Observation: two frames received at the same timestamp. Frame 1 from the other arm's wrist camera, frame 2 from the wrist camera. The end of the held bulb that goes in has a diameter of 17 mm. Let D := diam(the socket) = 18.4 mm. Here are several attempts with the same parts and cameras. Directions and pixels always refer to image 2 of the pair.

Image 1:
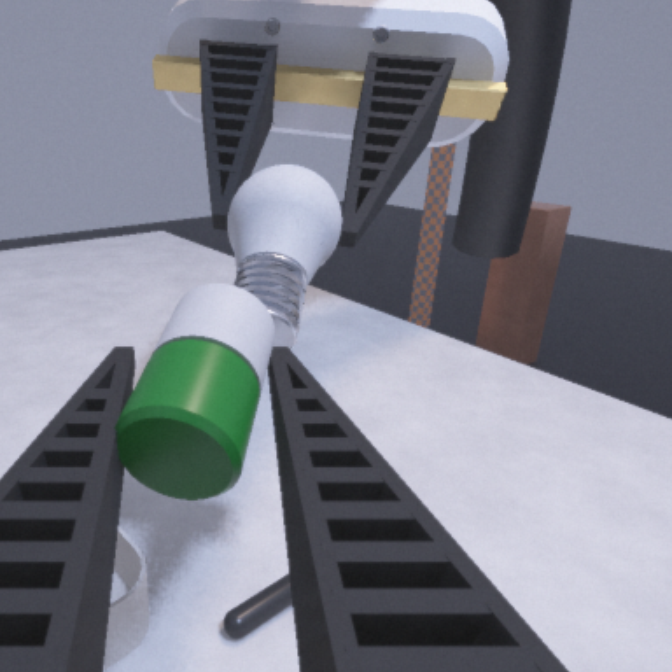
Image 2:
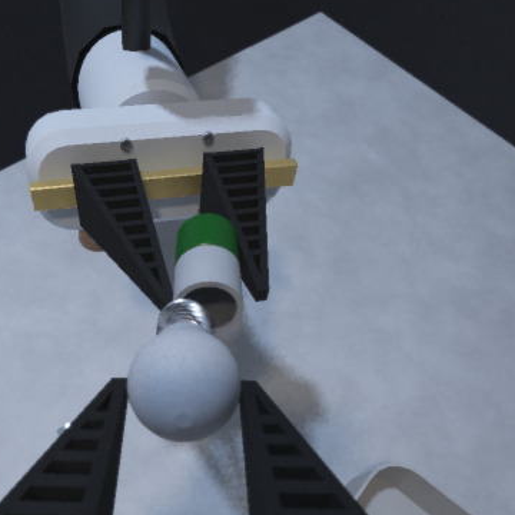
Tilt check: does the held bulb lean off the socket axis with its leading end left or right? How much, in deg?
1.1° left

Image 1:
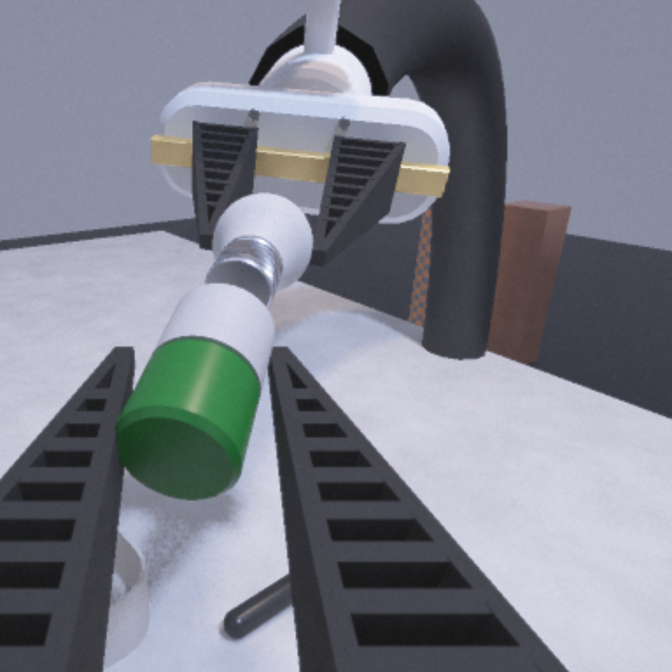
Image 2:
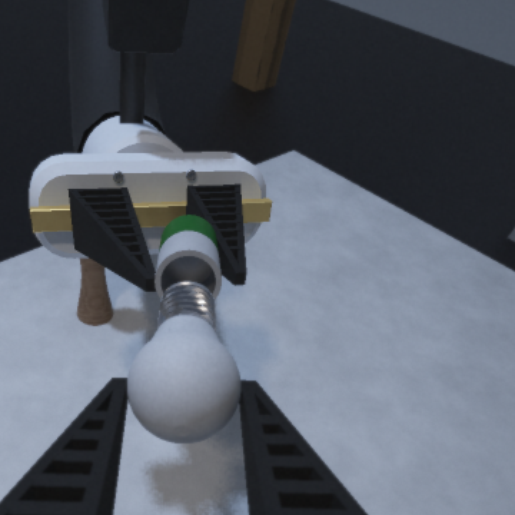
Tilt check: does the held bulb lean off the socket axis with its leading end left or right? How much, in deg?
1.1° right

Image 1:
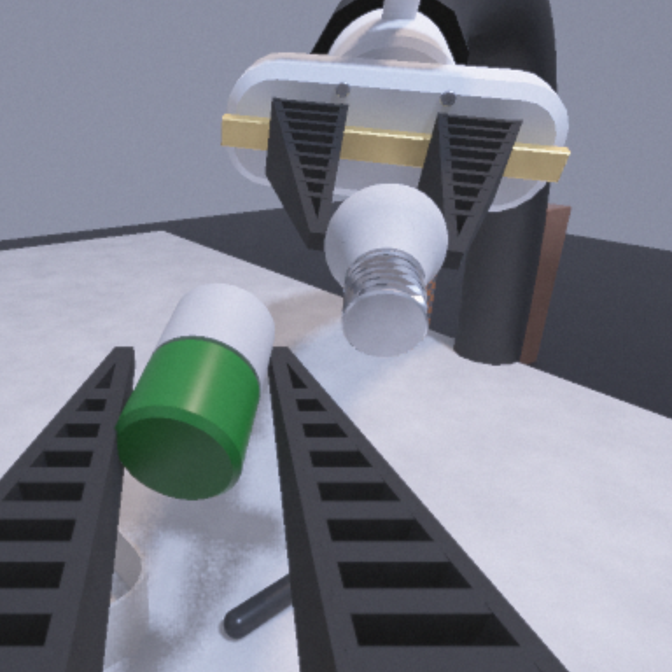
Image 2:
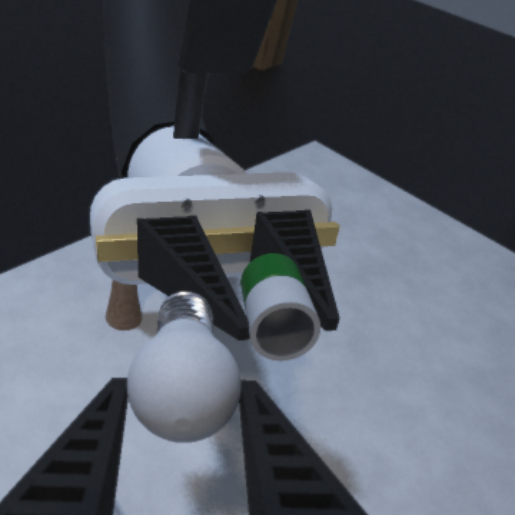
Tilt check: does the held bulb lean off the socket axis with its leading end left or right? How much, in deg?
0.1° right

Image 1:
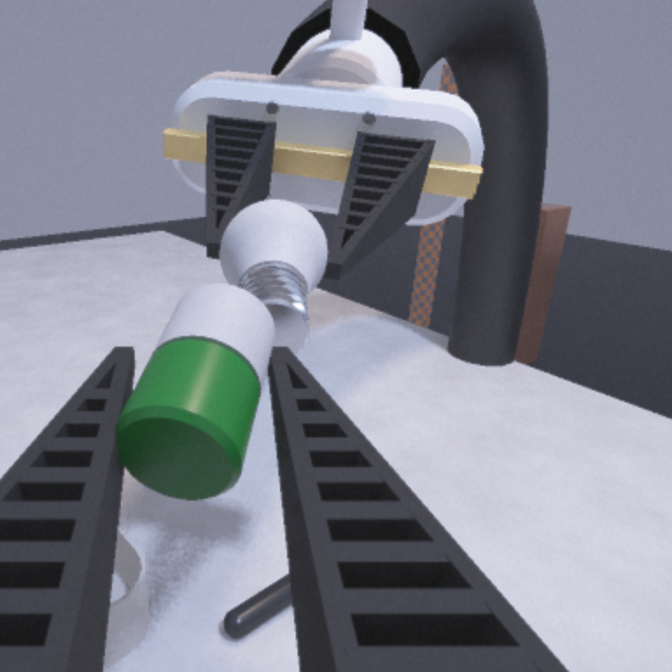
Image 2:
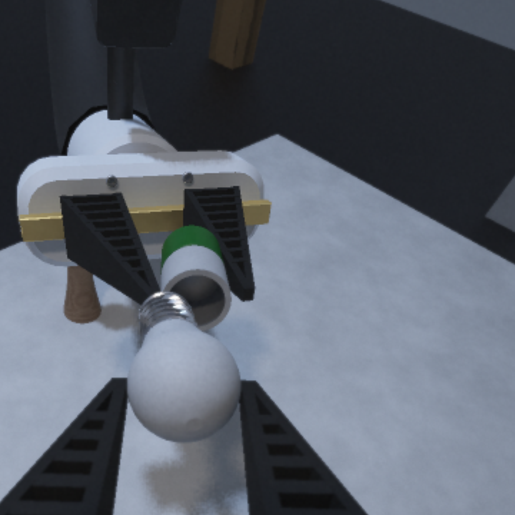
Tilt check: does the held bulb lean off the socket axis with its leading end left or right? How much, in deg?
7.8° left
